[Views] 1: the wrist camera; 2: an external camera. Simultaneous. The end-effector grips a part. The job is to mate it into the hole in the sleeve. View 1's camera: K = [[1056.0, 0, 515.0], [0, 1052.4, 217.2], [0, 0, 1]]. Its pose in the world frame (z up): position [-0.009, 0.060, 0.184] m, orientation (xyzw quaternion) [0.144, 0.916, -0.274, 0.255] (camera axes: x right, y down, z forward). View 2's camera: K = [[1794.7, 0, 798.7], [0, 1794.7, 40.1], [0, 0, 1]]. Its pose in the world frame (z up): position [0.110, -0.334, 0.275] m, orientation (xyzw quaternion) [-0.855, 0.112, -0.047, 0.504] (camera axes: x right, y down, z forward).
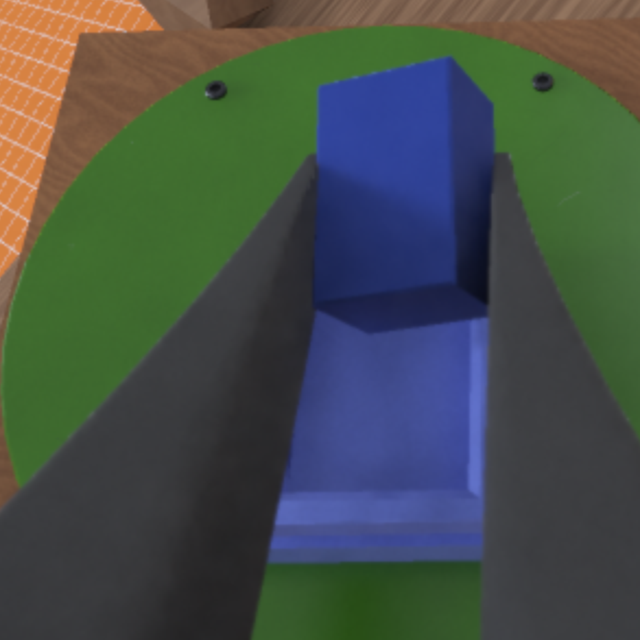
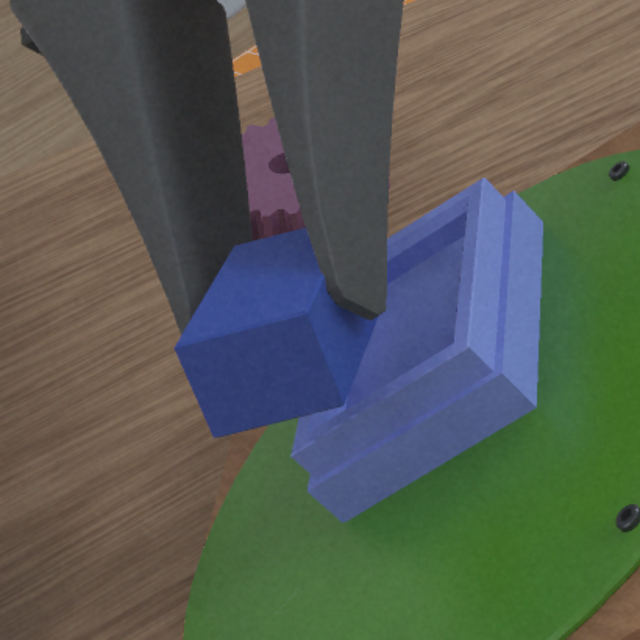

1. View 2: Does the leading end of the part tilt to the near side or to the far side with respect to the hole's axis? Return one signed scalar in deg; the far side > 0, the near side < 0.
1
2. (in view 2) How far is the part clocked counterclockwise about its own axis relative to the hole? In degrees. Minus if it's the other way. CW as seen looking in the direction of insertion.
0
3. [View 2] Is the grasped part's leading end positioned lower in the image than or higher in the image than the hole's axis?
lower
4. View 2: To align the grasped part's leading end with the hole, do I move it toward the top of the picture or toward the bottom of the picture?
up
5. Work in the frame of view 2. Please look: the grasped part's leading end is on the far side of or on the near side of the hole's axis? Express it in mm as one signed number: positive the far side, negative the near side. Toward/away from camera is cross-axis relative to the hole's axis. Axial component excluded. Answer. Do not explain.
-14
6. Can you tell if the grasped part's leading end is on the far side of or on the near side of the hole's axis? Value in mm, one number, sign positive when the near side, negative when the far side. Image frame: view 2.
14
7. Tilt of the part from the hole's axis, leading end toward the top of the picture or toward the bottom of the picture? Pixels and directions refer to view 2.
down
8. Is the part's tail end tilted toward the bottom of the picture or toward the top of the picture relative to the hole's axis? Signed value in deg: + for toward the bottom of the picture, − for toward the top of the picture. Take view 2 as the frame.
-21
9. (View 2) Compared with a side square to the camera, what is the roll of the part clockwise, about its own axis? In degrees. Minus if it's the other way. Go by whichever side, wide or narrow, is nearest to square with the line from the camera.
23
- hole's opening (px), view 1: (380, 358)
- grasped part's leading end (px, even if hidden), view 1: (433, 218)
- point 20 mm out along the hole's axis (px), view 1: (363, 308)
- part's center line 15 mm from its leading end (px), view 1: (395, 188)
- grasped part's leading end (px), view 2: (304, 367)
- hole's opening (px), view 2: (392, 307)
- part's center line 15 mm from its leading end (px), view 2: (276, 300)
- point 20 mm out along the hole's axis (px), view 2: (326, 243)
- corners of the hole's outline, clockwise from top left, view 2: (345, 278), (460, 204), (446, 341), (317, 421)
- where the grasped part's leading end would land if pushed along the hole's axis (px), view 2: (342, 402)
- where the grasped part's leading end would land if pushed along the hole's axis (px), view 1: (438, 247)
